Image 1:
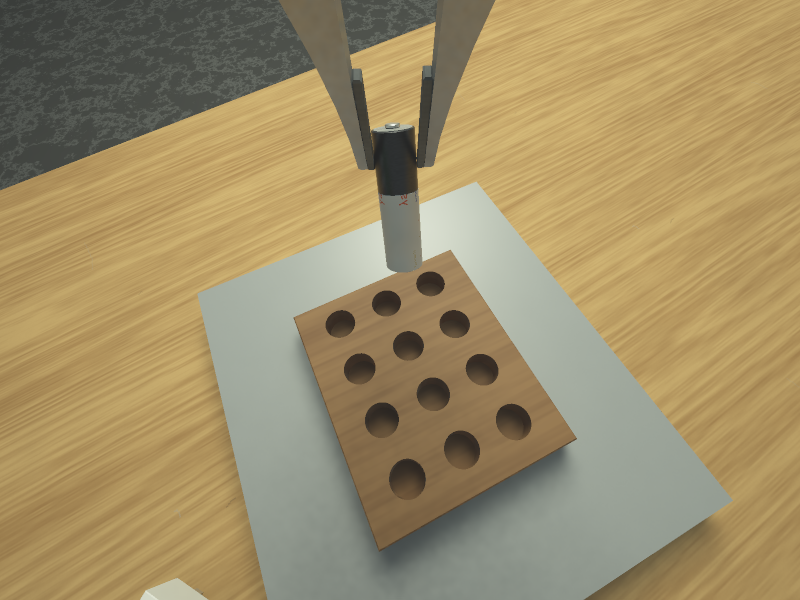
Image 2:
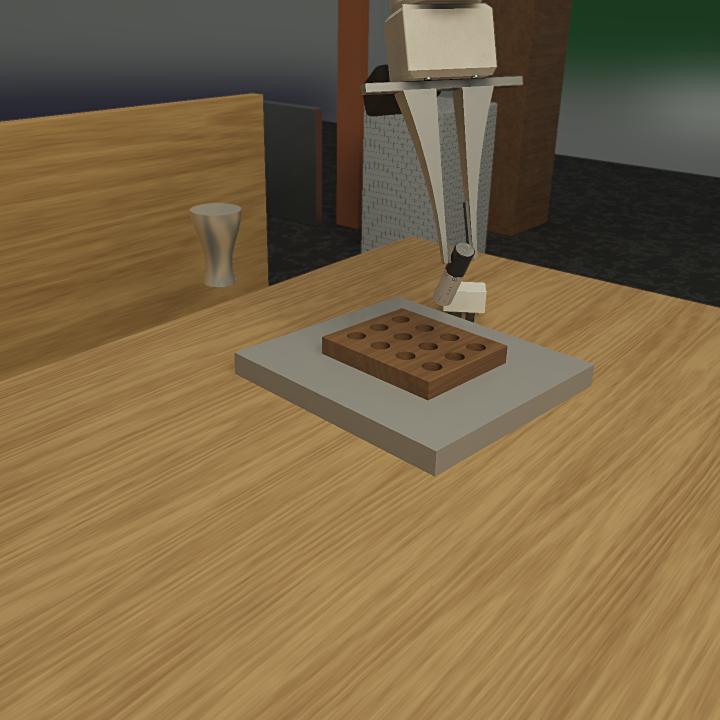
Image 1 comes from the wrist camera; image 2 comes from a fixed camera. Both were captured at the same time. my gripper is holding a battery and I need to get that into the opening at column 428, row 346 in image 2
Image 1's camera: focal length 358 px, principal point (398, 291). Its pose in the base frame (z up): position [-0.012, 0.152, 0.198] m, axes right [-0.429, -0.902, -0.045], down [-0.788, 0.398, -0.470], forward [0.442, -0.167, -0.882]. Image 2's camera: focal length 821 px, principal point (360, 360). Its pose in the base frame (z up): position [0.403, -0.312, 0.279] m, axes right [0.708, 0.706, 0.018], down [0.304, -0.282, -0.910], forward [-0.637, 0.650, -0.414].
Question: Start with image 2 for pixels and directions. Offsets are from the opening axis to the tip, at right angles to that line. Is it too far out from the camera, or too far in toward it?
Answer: Too far in toward the camera, 16.2 mm.
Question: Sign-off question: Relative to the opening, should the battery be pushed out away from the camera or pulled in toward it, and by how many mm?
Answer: Out away from the camera, 16.2 mm
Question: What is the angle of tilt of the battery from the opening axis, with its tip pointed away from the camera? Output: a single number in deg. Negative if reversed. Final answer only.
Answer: 26
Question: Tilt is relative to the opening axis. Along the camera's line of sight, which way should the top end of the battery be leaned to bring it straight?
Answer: Away from the camera
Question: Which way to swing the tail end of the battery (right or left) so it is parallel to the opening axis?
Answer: left
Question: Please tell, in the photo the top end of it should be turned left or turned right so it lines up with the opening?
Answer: left
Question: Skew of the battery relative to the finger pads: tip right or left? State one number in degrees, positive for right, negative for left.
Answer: -3
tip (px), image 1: (404, 264)
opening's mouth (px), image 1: (408, 345)
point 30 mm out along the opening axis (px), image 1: (406, 320)
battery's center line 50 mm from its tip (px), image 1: (392, 127)
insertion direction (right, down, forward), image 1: [0.04, 0.47, 0.88]
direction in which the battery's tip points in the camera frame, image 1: [0.09, 0.84, 0.53]
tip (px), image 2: (442, 298)
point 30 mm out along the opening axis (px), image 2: (430, 309)
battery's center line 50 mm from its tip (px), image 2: (464, 249)
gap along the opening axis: 44.4 mm
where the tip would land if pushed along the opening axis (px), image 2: (438, 355)
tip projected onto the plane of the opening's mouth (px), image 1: (407, 311)
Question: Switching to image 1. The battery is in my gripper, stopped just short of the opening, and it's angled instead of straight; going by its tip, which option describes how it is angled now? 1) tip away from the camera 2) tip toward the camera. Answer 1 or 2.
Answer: 2
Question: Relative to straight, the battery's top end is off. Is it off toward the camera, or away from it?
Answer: away
